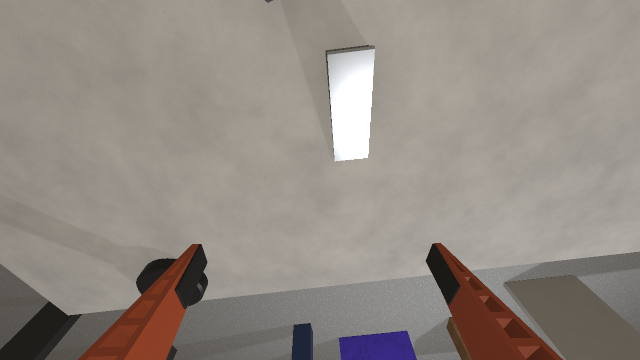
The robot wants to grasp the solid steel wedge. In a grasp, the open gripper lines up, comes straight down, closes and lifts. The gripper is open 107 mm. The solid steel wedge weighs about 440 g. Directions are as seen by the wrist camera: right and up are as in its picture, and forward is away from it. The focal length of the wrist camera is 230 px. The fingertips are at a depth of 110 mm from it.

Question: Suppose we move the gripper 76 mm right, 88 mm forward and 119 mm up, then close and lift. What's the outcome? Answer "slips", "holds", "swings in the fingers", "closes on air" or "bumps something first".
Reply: bumps something first

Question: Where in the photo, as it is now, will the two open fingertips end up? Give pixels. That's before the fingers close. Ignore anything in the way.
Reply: (346, 80) and (467, 83)

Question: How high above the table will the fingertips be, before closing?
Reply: 12 mm

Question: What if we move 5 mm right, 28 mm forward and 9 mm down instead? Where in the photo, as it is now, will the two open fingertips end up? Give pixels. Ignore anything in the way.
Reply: (237, 253) and (414, 252)

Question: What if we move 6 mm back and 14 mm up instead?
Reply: (197, 225) and (435, 225)

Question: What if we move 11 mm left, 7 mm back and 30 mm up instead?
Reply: (170, 191) and (411, 192)

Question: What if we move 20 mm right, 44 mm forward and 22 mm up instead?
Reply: (269, 199) and (428, 199)

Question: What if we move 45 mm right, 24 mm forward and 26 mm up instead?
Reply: (304, 194) and (485, 195)

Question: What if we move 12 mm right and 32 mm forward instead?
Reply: (250, 236) and (422, 236)

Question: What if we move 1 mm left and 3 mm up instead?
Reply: (203, 247) and (427, 246)

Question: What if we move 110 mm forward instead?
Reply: (263, 216) and (374, 216)
